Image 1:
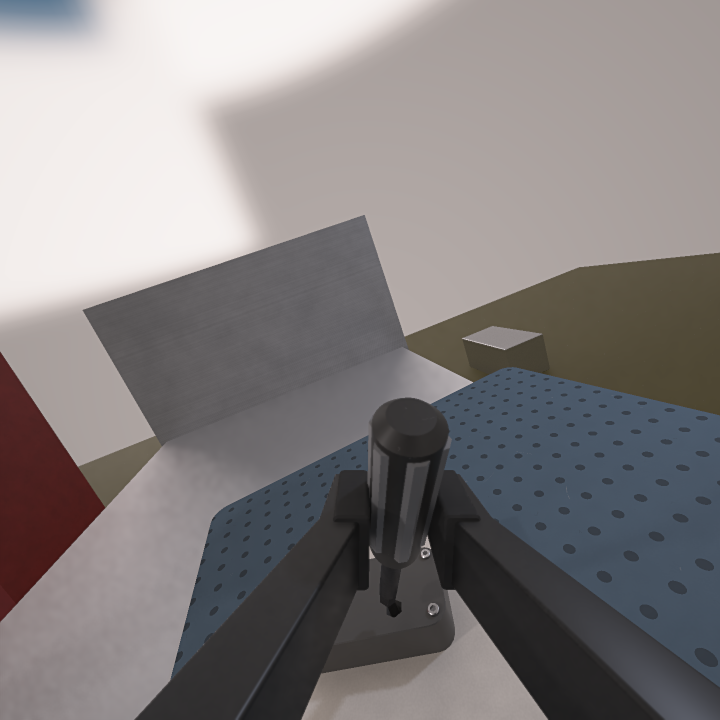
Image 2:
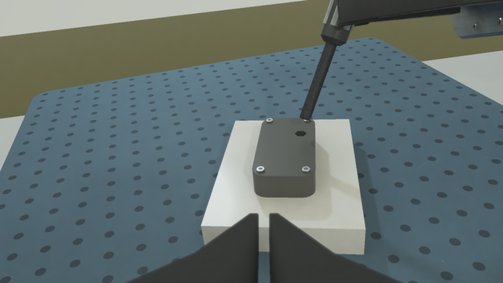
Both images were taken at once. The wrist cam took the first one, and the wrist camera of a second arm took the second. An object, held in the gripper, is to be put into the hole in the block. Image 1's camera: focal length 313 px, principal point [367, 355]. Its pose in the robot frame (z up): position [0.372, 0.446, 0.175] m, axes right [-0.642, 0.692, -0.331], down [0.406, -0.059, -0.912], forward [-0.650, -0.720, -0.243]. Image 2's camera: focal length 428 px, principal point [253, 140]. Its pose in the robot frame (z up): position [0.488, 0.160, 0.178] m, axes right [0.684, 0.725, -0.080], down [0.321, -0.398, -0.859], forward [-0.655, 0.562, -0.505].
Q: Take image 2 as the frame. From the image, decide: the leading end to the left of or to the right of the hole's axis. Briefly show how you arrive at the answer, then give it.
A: Leading end at [304, 119], hole at [300, 133]
Gap along the axis ≈ 10.7 mm
Pushed straight in, it lands at [304, 133]
Its miss has a component of 4.3 px to the right
Scale that way ≈ 1.5 px/mm
Offset = 4.3 / 1.5 = 2.9 mm
Answer: Right
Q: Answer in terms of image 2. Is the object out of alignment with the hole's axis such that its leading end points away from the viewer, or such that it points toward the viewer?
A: Toward
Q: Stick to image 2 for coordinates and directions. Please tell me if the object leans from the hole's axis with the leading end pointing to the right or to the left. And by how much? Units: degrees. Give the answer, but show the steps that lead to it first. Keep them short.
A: Leading end at [304, 119]
50 mm back along its center line: [331, 45]
If it were straight, that would be at [302, 45]
The difference has a component of 29.1 px to the right
At about 1.64 px/mm, that's 29.1 / 1.64 = 17.7 mm
Its top leans asin(17.7 / 50) = 21° that way, so its leading end points to the left
Answer: Left, 21 degrees
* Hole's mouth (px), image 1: [394, 608]
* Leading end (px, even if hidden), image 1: [387, 597]
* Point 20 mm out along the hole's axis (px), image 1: [379, 575]
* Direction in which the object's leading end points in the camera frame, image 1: [-0.01, 0.81, 0.59]
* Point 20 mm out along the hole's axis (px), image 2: [299, 106]
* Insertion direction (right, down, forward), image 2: [0.08, 0.86, 0.51]
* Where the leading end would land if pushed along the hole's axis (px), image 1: [394, 614]
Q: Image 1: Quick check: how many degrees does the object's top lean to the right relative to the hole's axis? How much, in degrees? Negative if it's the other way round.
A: 10
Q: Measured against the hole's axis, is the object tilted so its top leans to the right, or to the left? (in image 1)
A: Right
